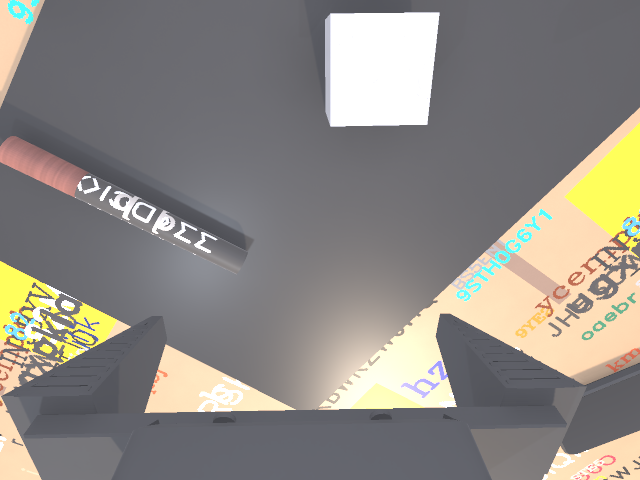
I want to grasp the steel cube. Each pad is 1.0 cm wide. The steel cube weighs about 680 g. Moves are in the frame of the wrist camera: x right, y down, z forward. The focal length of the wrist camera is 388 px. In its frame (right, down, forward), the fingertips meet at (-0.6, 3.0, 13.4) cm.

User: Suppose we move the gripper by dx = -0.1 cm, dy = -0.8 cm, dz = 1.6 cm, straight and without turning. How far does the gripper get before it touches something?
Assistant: All the way
